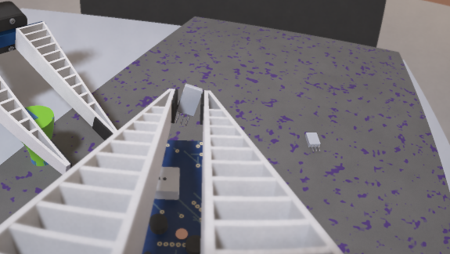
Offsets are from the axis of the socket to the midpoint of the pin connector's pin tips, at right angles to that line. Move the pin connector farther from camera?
No

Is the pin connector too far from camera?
Yes

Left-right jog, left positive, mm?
11.1 mm

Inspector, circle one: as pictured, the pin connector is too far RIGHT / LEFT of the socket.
Right

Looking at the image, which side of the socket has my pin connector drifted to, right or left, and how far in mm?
Right, 11.1 mm

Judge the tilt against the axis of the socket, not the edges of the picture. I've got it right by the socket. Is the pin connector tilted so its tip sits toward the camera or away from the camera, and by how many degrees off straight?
Tip toward the camera, 23°

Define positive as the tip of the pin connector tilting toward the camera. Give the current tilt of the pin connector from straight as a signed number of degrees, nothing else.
23

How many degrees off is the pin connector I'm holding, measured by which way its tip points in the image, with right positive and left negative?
-20°

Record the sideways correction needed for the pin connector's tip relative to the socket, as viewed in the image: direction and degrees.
Right, 20°

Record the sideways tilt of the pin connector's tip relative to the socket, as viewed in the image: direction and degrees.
Left, 20°
